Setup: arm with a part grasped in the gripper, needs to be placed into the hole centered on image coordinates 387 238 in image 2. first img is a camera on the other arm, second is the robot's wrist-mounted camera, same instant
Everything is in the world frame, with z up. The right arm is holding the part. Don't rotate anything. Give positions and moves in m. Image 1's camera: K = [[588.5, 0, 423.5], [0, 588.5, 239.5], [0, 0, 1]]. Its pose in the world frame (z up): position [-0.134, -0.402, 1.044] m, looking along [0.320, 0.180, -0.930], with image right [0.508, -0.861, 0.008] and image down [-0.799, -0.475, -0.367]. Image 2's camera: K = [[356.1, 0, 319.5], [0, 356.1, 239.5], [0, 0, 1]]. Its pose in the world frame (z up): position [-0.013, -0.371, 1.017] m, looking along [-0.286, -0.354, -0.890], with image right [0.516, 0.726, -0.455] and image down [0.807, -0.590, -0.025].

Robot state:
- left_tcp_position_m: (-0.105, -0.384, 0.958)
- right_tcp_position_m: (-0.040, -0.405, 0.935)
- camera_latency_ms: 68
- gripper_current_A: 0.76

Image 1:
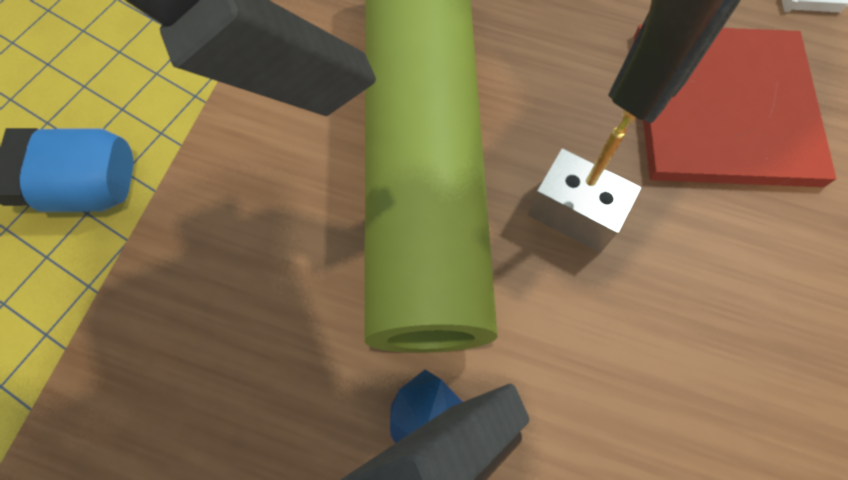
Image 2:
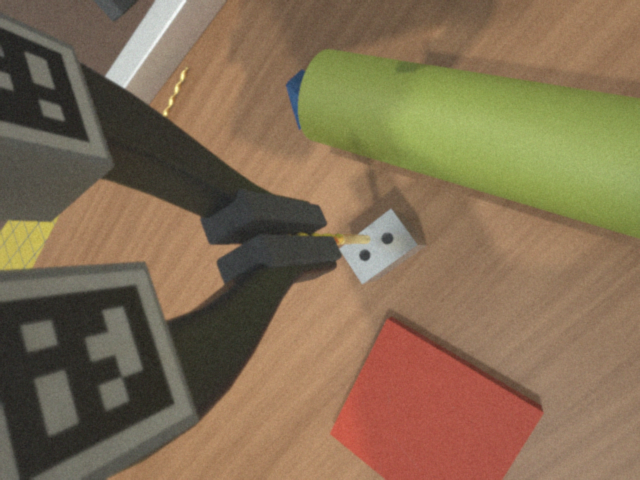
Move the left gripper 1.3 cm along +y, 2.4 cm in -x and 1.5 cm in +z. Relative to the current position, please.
(-0.024, 0.013, 0.015)
